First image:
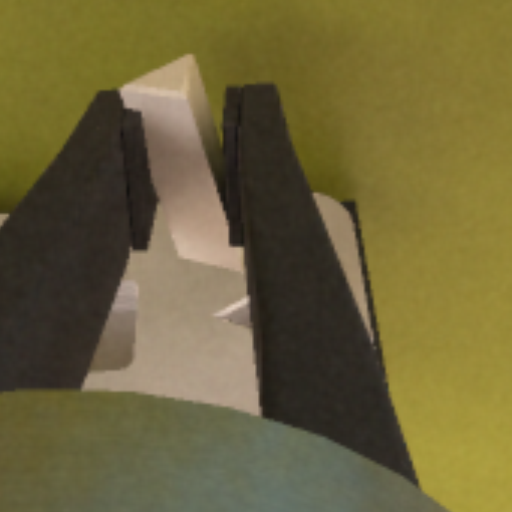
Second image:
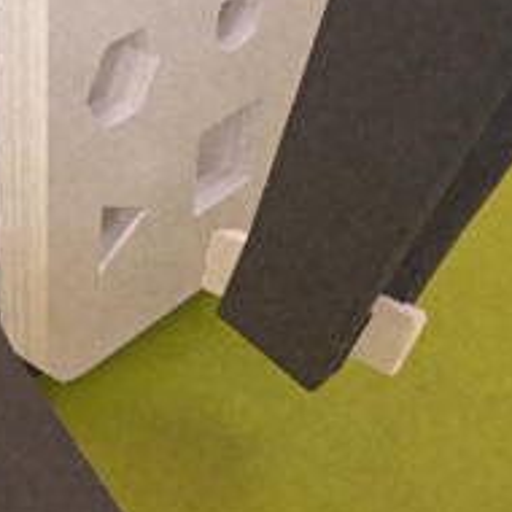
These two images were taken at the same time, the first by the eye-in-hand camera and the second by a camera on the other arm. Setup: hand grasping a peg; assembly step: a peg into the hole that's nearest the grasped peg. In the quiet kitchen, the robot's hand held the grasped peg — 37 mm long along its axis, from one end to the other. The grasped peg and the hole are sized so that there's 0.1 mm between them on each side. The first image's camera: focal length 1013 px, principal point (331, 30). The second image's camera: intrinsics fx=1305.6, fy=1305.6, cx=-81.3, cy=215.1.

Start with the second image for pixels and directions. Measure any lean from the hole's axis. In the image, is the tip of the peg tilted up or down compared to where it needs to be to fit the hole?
down
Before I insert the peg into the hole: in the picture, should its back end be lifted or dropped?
Dropped
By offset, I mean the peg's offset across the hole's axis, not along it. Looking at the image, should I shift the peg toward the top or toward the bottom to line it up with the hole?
Shift it toward the bottom of the image.
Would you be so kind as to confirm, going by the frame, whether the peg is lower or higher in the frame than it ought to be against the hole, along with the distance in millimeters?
Higher, 5.2 mm
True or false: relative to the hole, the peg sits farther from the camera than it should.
True
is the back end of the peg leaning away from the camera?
yes
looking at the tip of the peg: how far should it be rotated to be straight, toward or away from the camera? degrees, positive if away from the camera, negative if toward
+11°
